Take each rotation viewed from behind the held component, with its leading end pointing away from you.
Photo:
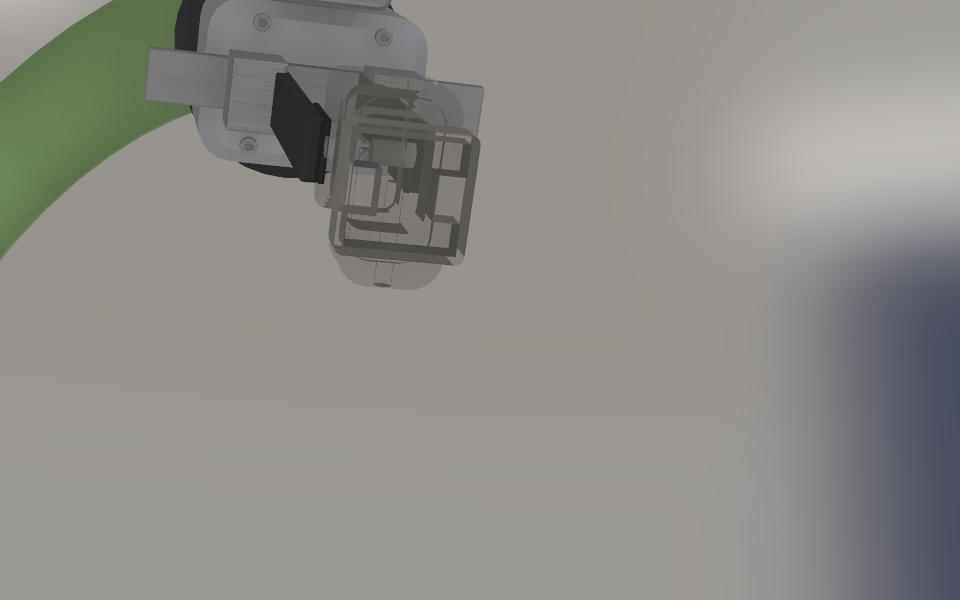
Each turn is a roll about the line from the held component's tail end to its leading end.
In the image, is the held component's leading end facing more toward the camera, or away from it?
Toward
